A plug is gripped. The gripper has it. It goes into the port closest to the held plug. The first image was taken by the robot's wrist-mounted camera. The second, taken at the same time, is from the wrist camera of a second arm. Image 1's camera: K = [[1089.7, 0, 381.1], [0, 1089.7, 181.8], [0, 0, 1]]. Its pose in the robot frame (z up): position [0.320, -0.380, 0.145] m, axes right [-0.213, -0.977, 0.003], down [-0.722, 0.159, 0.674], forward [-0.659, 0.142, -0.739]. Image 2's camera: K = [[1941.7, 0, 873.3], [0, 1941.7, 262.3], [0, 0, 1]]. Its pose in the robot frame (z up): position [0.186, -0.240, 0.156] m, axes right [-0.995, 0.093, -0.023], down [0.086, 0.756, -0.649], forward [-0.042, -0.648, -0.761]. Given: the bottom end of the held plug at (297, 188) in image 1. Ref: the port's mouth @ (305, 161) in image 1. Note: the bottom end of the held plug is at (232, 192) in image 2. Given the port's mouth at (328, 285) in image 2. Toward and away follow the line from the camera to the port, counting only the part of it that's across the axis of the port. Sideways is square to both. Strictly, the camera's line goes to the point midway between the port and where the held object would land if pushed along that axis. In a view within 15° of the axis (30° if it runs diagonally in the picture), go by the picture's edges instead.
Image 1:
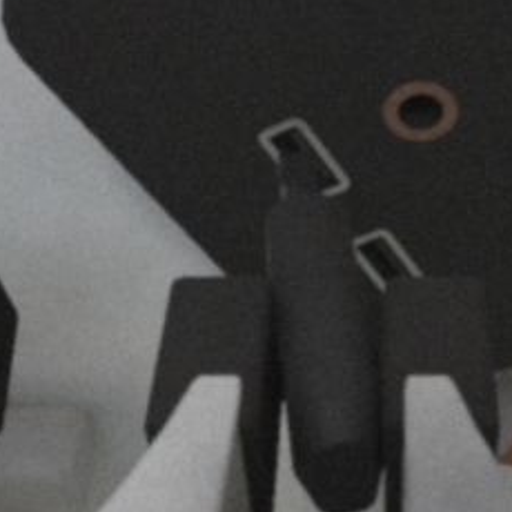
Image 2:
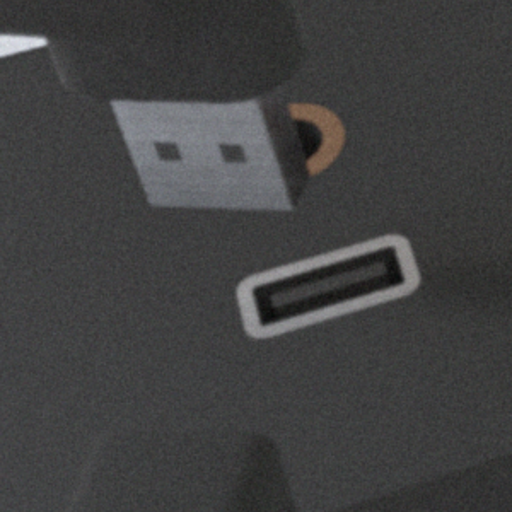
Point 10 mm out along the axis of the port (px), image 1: (301, 211)
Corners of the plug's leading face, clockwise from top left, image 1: (276, 152), (313, 149), (317, 221), (282, 225)
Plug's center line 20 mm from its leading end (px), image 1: (315, 297)
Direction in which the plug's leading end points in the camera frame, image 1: [-0.16, -0.62, 0.77]
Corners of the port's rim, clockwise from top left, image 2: (250, 287), (394, 244), (406, 284), (260, 328)
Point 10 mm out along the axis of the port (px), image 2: (299, 205)
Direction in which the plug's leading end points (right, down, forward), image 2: [0.07, 0.76, 0.64]
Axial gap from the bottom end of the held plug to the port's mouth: 11.2 mm
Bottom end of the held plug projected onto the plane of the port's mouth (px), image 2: (268, 282)
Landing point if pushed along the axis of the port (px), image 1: (302, 132)

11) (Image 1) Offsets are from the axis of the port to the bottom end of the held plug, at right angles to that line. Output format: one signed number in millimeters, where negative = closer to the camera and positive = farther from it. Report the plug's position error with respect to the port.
-5.1

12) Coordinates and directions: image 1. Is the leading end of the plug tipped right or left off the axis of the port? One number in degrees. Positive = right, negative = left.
-9

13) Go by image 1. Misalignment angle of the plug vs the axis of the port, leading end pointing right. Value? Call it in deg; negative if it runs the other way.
-9

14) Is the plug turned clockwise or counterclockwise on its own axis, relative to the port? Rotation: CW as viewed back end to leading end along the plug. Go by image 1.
Clockwise

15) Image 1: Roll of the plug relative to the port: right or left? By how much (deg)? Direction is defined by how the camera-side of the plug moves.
29° right

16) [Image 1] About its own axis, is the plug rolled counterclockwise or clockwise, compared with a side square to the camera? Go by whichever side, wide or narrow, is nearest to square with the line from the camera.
Clockwise

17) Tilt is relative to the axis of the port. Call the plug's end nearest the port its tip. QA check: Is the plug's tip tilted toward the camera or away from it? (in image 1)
The tip is tilted 5° away from the camera.

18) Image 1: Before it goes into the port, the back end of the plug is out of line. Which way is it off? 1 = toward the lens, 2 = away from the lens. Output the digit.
1

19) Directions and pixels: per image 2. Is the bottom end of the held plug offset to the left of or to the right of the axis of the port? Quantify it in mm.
4.4 mm left

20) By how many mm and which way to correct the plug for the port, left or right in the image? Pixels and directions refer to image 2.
4.4 mm right
